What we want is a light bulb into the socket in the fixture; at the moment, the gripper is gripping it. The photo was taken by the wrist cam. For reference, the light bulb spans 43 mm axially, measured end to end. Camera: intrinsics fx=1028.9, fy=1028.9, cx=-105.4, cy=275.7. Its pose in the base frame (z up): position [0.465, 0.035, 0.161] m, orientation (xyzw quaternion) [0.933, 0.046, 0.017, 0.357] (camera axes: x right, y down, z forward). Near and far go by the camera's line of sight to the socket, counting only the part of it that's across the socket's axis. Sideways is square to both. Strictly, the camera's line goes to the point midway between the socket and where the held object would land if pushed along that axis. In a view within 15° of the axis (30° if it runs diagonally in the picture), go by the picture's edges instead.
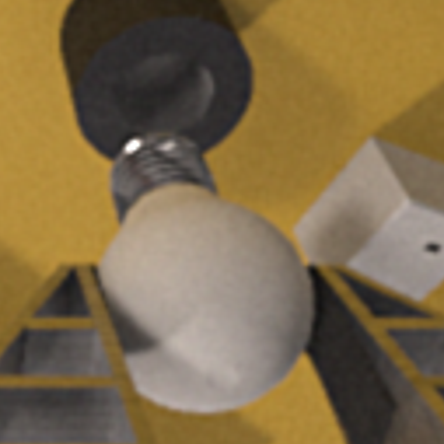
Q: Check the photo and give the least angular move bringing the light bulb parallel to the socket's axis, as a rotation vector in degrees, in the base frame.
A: [4, 2, 0]
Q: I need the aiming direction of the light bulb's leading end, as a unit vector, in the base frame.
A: [0.04, -0.07, -1.00]
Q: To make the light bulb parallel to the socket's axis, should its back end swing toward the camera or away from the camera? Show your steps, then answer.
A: Leading end at (156, 172)
30 mm back along its center line: (199, 305)
If it were straight, that would be at (203, 318)
The difference has a component of 12.9 px toward the camera
At about 5.75 px/mm, that's 12.9 / 5.75 = 2.2 mm
Its back end leans asin(2.2 / 30) = 4° that way, so its leading end points away from the camera
=> away
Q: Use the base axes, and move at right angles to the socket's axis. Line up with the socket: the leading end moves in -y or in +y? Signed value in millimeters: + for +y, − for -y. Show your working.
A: Move right ≈ 4.4 mm, along [0.86, 0.50, 0.00]
Move away from the camera ≈ 1.6 mm, along [0.50, -0.86, 0.00]
y: 4.4 × 0.5 + 1.6 × -0.86 = 0.8 mm
=> 0.8
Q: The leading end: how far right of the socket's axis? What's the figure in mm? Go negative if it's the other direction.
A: -4.4
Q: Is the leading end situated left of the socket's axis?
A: yes
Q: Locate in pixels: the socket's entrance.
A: (163, 97)
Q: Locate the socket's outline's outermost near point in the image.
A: (150, 58)
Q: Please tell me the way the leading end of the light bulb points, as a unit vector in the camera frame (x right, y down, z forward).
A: [0.03, -0.61, 0.79]
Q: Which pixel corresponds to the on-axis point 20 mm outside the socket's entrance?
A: (190, 172)
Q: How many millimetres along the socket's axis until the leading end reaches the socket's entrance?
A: 19.6 mm
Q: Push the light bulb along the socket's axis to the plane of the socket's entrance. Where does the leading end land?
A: (133, 99)
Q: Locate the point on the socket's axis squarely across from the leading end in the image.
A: (190, 170)
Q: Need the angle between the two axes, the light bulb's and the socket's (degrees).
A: 4°
